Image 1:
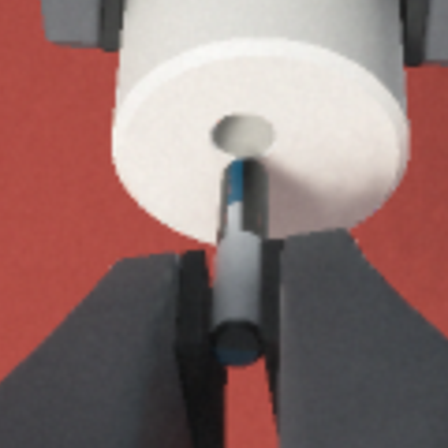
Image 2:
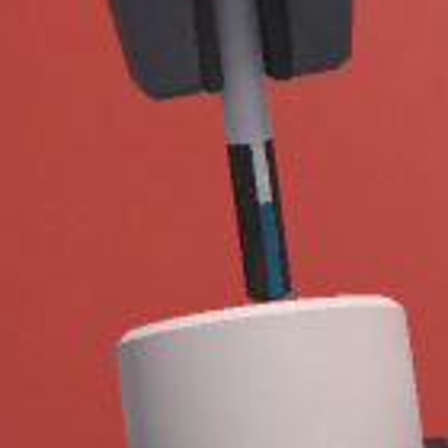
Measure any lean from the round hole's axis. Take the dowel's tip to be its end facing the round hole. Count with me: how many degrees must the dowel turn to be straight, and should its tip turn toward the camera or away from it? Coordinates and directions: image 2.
20 degrees, toward the camera.
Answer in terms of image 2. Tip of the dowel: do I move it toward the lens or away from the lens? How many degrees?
Toward the lens, 20°
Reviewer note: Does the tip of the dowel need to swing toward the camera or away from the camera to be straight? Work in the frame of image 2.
The tip needs to swing 20° toward the camera.
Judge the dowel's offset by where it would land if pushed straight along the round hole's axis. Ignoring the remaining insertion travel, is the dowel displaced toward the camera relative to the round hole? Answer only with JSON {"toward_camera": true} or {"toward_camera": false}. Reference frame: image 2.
{"toward_camera": false}
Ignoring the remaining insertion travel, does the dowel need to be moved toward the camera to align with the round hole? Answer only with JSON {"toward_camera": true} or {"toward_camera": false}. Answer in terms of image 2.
{"toward_camera": true}
